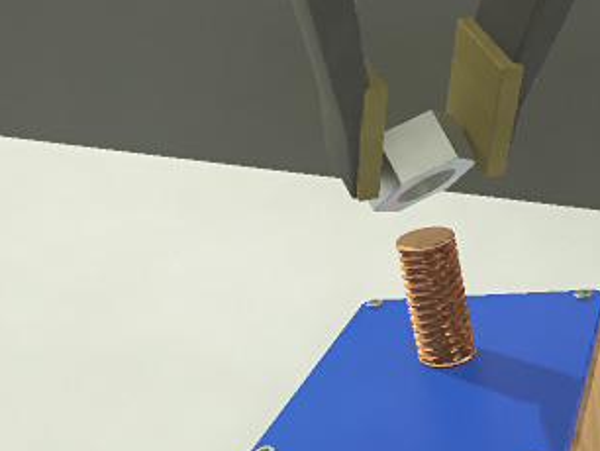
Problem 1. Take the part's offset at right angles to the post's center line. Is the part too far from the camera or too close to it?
Too close to the camera, by 3 mm.

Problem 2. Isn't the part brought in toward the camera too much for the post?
Yes

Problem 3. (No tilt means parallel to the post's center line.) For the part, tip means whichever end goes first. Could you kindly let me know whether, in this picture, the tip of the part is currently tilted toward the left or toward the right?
The tip is tilted toward the right.

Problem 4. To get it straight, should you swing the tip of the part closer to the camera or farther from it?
farther

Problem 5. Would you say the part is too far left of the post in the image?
No
